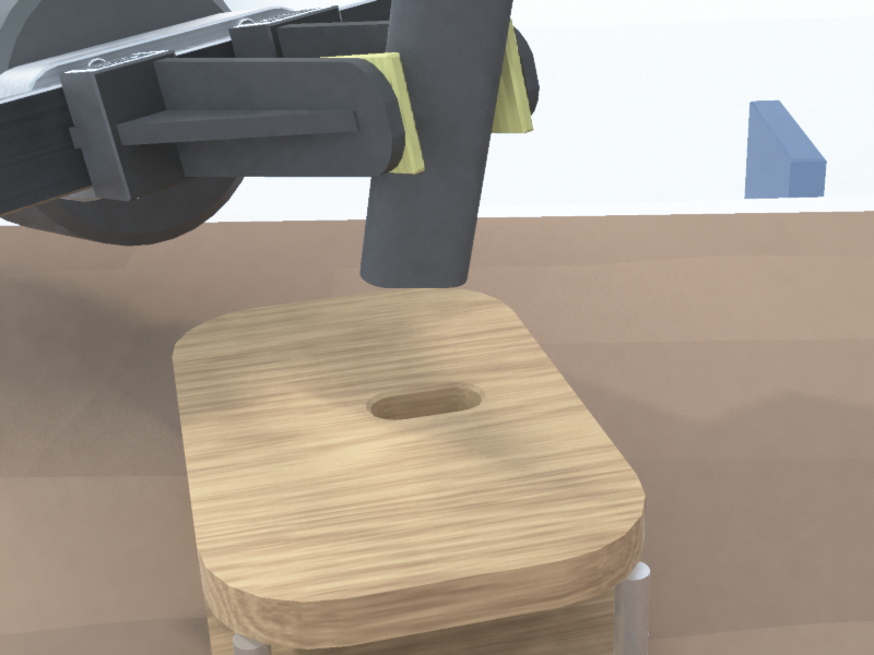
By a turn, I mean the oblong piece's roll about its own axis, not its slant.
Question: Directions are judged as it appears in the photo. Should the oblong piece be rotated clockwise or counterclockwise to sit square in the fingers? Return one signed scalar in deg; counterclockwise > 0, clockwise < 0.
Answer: +24

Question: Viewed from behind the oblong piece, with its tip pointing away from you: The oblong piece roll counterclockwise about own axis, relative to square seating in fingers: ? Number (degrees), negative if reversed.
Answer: -24
